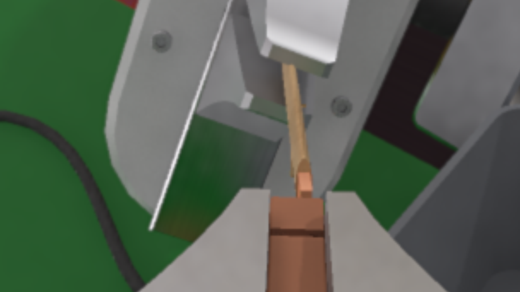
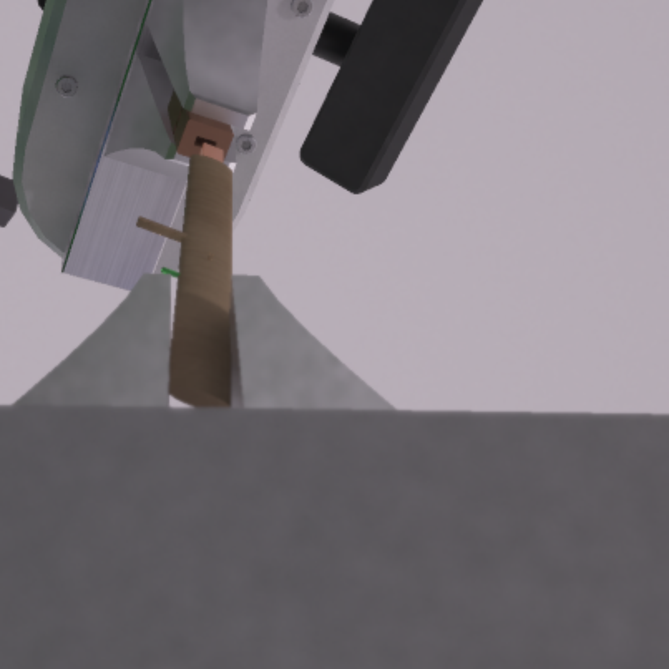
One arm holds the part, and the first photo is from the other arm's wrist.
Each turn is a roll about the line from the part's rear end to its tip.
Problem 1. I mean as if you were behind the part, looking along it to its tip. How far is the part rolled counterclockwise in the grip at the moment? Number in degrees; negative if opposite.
-20.2
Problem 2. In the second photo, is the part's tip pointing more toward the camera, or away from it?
away
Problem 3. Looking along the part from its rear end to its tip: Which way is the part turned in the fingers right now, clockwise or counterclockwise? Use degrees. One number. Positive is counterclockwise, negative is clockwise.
-20.2
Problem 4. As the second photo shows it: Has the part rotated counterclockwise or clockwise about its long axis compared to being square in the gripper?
clockwise
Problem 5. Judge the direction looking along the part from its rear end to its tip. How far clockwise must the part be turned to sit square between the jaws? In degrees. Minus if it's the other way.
-20.2
